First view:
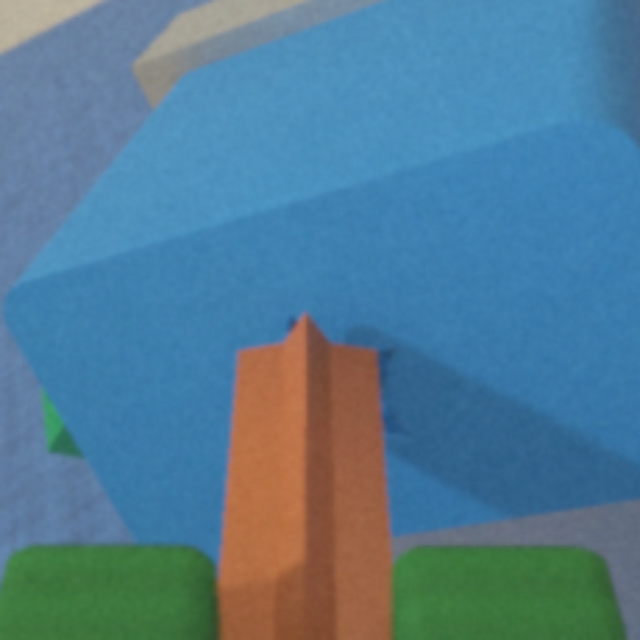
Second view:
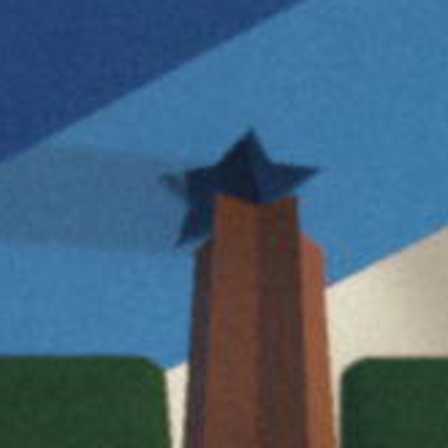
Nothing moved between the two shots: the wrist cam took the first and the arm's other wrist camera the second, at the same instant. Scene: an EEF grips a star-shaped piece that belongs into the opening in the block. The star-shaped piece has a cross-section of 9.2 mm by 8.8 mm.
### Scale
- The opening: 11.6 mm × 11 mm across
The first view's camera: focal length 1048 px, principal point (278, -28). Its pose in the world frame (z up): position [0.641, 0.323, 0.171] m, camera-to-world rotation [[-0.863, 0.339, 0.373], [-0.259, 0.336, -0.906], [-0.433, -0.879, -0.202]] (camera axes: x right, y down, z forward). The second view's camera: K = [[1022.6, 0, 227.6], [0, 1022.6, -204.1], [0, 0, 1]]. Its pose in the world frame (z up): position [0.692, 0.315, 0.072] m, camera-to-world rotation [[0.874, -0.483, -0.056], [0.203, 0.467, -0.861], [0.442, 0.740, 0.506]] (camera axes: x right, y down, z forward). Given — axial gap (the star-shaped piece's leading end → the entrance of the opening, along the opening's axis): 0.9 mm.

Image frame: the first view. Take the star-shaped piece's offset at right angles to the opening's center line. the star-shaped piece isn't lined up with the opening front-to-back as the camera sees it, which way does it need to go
back, away from the camera
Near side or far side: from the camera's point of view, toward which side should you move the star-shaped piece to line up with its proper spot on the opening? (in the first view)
Far side
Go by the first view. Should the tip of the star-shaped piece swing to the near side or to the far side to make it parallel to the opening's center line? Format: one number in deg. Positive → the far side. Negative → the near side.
0.9
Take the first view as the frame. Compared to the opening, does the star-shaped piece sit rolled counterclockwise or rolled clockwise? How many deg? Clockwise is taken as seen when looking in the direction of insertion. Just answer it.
Clockwise, 25.3 degrees
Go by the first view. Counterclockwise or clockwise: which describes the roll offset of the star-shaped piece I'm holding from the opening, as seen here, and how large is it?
Clockwise, 25.3°.
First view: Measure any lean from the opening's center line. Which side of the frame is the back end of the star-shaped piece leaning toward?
Right
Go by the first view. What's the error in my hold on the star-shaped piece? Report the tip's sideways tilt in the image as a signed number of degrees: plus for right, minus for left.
-13.9°
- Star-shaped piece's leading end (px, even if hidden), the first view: (307, 362)
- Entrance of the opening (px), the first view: (329, 391)
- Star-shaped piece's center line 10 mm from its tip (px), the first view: (307, 489)
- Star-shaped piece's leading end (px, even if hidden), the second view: (258, 229)
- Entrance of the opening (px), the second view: (236, 193)
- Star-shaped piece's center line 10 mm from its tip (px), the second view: (258, 356)
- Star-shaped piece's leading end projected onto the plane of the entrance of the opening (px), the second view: (255, 218)
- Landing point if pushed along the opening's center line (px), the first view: (310, 353)
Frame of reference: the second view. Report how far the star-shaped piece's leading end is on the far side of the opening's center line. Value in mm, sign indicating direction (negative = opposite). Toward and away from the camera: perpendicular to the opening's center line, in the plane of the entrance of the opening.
3
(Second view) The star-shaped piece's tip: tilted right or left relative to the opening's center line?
Right
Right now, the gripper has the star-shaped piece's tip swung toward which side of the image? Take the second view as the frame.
Right
